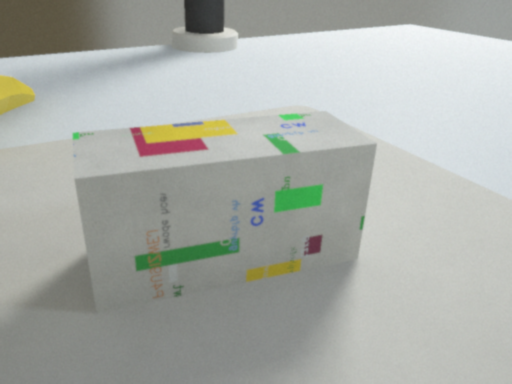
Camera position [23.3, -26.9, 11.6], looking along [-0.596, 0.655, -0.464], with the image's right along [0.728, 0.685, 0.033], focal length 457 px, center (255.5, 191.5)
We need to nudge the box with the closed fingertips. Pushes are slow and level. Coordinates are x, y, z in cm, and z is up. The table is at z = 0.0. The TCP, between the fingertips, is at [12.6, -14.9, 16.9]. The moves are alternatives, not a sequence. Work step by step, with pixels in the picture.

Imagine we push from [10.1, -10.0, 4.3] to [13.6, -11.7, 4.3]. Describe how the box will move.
Center of mass: [224, 200]
Path: [290, 122] to [330, 152]
Looking along the push, its line passes 4.6 cm left of the center of mass.
Pushing on the left turns it clockwise.
Answer: It slides, and turns clockwise by about 25° (seen from above).

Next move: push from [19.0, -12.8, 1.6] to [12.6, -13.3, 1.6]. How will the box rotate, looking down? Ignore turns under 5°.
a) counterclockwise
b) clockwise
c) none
Center of mass: [224, 200]
Path: [428, 273] to [284, 213]
Looking along the push, its line passes 2.4 cm right of the center of mass.
Pushing on the right turns it counterclockwise.
Answer: a

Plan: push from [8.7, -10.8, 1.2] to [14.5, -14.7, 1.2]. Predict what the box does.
Center of mass: [224, 200]
Path: [256, 175] to [295, 250]
Looking along the push, its line passes 2.5 cm left of the center of mass.
Pushing on the left turns it clockwise.
Answer: It slides, and turns clockwise by about 50° (seen from above).

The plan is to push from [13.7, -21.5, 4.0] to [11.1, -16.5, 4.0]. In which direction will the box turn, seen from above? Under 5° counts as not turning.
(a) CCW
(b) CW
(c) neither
Center of mass: [224, 200]
Path: [130, 253] to [203, 173]
Looking along the push, its line passes 0.7 cm left of the center of mass.
Pushing on the left turns it clockwise.
Answer: b
